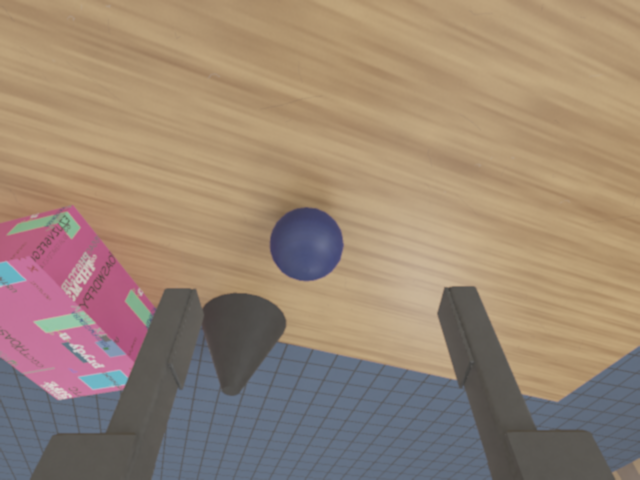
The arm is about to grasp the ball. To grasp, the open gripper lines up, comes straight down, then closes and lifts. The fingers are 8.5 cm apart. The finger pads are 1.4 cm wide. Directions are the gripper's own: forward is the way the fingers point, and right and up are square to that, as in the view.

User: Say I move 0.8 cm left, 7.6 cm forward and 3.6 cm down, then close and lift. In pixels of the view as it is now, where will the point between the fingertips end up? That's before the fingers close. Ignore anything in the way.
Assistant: (305, 242)

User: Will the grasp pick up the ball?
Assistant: Yes.
